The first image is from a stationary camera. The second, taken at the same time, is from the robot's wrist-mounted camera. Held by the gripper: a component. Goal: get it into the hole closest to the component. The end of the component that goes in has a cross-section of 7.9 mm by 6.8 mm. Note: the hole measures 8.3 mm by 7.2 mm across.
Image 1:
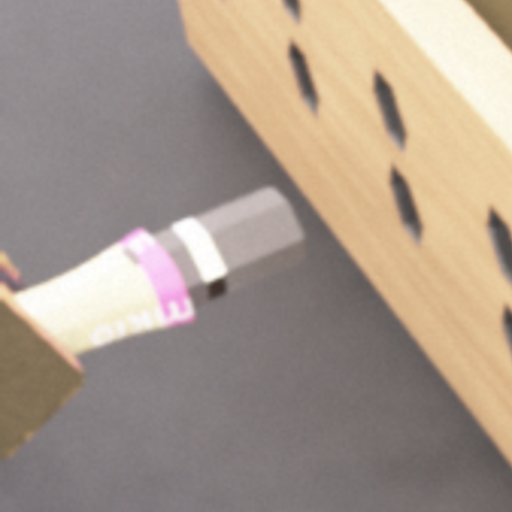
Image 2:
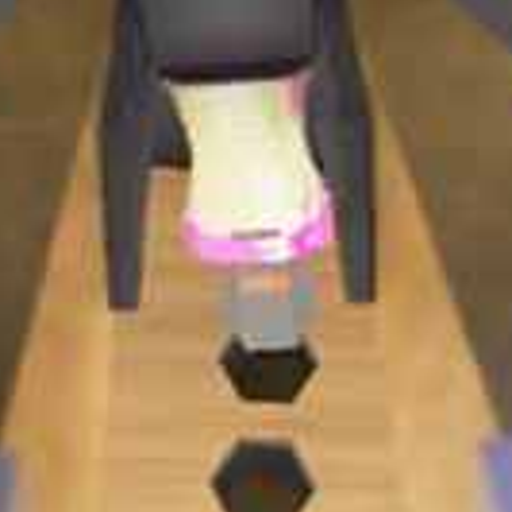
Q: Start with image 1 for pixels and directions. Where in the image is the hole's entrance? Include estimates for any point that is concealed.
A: (405,205)

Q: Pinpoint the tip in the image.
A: (289,222)

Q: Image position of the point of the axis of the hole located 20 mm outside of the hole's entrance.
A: (214,264)

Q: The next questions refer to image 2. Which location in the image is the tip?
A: (270,314)

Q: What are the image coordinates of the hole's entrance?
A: (268,360)

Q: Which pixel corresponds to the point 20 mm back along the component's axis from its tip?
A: (250,162)

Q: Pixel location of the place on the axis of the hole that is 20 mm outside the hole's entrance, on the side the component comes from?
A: (264,241)

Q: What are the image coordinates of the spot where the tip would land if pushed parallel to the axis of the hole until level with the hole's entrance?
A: (272,380)

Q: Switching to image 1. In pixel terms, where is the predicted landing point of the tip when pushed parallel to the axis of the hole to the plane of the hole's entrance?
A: (401,187)

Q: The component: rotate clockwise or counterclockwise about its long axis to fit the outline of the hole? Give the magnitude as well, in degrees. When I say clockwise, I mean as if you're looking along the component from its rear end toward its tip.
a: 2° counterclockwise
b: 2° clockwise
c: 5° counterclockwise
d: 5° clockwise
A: d

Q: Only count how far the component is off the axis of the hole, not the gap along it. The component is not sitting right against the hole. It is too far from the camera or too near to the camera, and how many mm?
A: Too near to the camera, by 1 mm.

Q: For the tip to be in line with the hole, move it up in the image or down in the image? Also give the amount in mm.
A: 2 mm down

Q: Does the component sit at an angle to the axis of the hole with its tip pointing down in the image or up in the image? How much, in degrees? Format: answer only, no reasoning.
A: 6° up
